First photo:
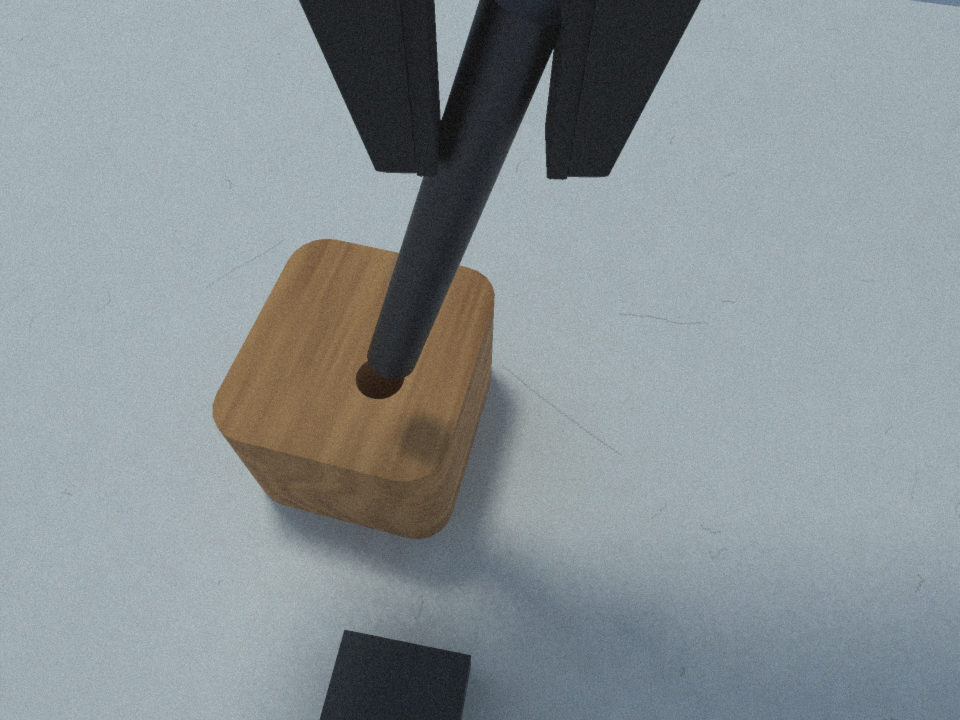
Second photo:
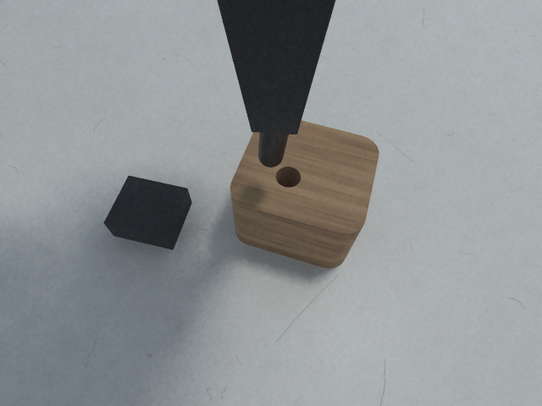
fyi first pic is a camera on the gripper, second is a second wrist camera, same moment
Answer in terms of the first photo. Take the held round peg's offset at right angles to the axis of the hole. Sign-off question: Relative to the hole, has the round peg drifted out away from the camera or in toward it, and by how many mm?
In toward the camera, 7.6 mm

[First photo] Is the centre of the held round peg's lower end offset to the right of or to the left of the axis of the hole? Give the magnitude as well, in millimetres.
2.6 mm right

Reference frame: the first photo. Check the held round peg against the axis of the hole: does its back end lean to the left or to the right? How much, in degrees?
17° right

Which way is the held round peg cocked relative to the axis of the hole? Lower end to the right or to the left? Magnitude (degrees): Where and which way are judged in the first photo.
17° left
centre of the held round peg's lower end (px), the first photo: [391, 358]
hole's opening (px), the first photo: [380, 377]
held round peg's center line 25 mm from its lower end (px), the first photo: [430, 254]
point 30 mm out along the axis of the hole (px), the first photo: [356, 276]
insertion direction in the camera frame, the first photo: [-0.01, 0.53, 0.85]
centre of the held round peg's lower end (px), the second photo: [270, 155]
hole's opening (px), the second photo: [288, 176]
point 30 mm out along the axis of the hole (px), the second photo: [295, 118]
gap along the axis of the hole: 17.8 mm
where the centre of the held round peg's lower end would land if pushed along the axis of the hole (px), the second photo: [269, 186]
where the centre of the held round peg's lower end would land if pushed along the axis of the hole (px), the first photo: [401, 409]

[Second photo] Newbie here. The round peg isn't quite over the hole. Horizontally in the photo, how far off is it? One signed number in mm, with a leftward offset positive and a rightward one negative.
+6.5 mm

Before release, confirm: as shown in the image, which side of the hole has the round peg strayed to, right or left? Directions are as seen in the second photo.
Left
